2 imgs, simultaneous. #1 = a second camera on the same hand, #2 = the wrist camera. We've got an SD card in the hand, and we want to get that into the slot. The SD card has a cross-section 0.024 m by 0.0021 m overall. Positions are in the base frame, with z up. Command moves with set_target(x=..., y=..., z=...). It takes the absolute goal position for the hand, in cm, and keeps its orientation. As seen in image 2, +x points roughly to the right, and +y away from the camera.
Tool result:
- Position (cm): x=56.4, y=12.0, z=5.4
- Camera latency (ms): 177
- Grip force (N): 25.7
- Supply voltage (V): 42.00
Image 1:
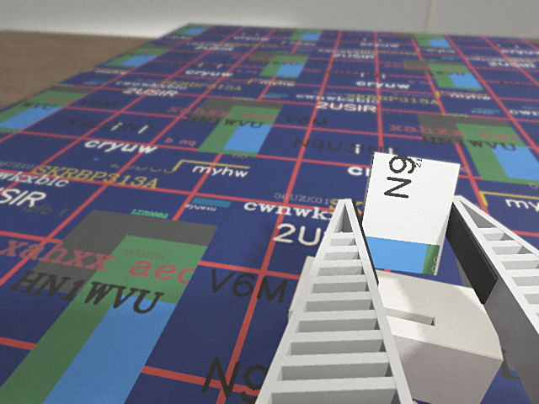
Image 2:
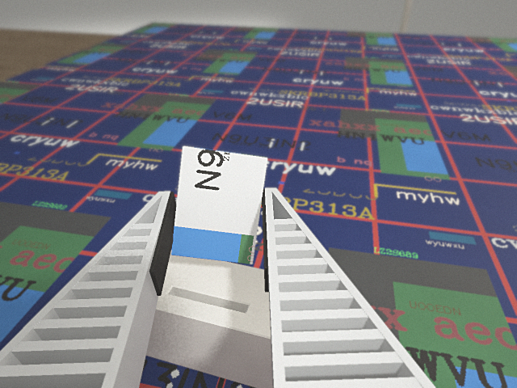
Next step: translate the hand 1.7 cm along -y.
set_target(x=56.4, y=10.3, z=5.4)
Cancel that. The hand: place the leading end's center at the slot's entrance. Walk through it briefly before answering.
Now at x=56.4, y=12.0, z=5.4
Move by x=-0.2, y=-0.6, z=-1.1
x: 56.4 - 0.2 = 56.2
y: 12.0 - 0.6 = 11.4
z: 5.4 - 1.1 = 4.3
Final answer: set_target(x=56.2, y=11.4, z=4.3)
